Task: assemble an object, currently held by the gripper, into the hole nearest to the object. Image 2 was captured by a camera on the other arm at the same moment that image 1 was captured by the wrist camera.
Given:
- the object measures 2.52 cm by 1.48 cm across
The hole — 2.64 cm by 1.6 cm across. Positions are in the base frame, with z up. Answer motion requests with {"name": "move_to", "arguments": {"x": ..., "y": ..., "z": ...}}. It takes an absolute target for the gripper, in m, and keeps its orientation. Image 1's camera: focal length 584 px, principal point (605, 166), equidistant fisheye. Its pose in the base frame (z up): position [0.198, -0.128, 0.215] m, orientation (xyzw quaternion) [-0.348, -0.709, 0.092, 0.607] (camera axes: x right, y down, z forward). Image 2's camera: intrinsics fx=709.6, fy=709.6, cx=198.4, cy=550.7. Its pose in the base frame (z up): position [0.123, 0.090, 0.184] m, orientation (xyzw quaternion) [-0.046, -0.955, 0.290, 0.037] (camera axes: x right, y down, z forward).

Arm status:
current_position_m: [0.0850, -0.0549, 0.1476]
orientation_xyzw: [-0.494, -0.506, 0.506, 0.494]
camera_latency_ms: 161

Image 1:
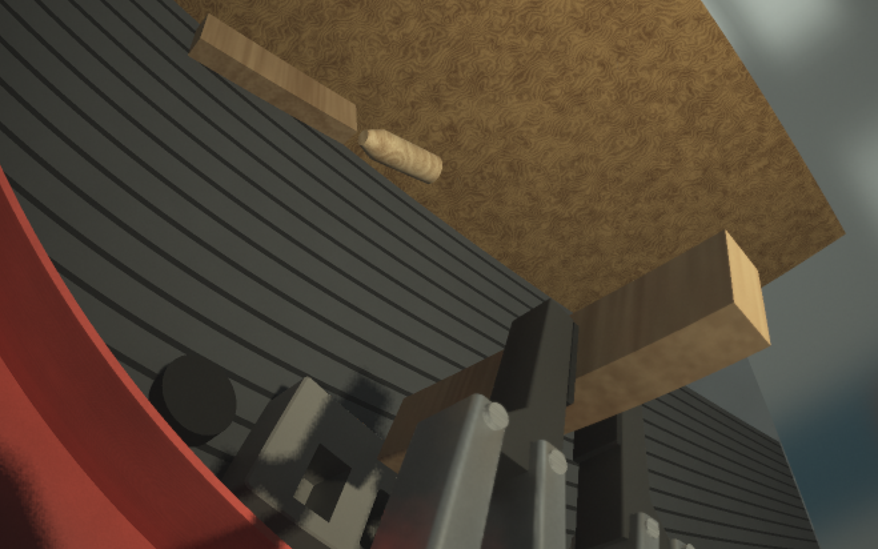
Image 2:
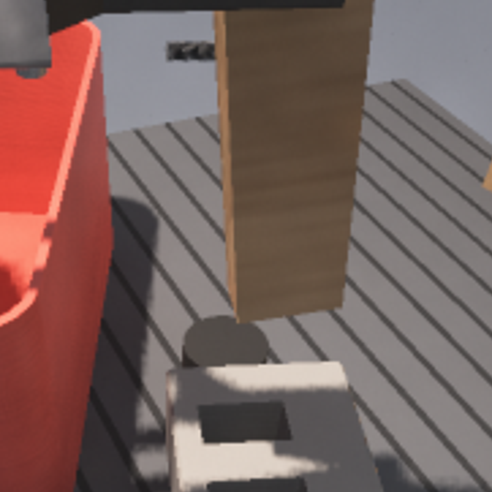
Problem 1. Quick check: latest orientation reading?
[-0.494, -0.506, 0.506, 0.494]

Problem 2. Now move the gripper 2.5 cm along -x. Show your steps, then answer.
Now at [0.0850, -0.0549, 0.1476]
Move by [-0.0250, 0.0000, 0.0000]
x: 0.0850 - 0.0250 = 0.0600
y: -0.0549 + 0.0000 = -0.0549
z: 0.1476 + 0.0000 = 0.1476
=> {"name": "move_to", "arguments": {"x": 0.0600, "y": -0.0549, "z": 0.1476}}
